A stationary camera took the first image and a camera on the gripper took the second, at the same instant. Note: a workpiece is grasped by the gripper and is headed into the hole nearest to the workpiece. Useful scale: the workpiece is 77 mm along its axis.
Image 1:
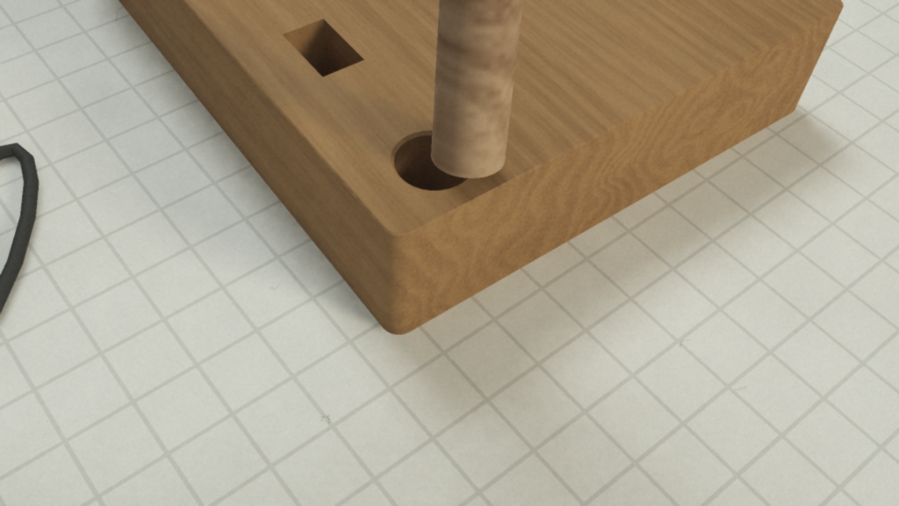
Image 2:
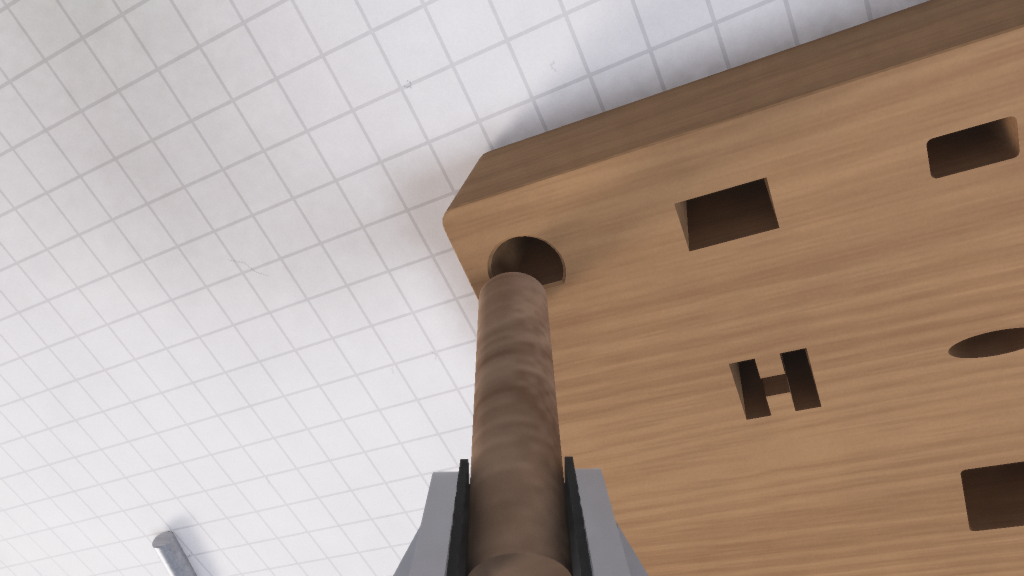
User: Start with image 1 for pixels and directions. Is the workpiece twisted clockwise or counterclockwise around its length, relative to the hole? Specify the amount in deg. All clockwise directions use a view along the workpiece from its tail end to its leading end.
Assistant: 9 degrees counterclockwise

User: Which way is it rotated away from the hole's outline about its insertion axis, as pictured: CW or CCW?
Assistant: CCW

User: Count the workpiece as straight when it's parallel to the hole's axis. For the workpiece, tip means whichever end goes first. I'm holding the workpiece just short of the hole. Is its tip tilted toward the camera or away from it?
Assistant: Toward the camera.

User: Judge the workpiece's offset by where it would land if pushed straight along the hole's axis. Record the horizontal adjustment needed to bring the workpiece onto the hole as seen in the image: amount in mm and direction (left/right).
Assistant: 8 mm left

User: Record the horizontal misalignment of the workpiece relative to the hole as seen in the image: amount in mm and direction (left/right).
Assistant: 8 mm right
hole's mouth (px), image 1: [432, 159]
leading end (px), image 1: [468, 156]
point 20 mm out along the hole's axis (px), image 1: [436, 92]
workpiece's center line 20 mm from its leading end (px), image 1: [474, 77]
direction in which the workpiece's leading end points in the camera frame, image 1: [-0.06, 0.77, 0.64]
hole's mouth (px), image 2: [526, 270]
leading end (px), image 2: [512, 300]
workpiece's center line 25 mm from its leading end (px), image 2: [514, 367]
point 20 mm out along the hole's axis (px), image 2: [511, 315]
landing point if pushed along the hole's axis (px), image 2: [514, 295]
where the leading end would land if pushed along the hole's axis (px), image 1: [467, 164]

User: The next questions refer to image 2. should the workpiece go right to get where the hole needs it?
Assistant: yes
